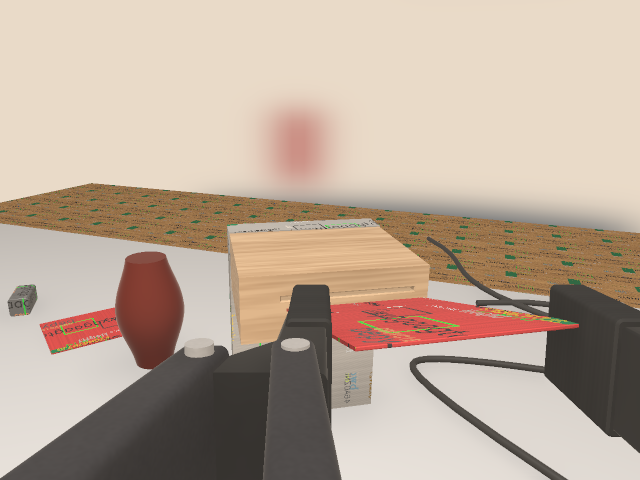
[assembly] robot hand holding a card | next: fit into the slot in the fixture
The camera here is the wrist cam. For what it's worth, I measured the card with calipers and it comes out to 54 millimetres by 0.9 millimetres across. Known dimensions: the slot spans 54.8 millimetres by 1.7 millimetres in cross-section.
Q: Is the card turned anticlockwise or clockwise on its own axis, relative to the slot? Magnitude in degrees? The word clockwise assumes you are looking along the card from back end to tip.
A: 0.0 degrees

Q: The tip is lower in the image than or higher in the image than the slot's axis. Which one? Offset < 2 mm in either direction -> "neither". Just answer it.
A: neither

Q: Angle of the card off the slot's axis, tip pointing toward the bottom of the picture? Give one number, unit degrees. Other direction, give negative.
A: +19.0
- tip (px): [356, 303]
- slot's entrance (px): [349, 294]
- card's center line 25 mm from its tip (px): [379, 309]
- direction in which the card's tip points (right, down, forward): [-0.23, 0.05, 0.97]
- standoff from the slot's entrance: 9.0 mm
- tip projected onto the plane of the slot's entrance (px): [350, 294]
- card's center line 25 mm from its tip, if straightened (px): [378, 334]
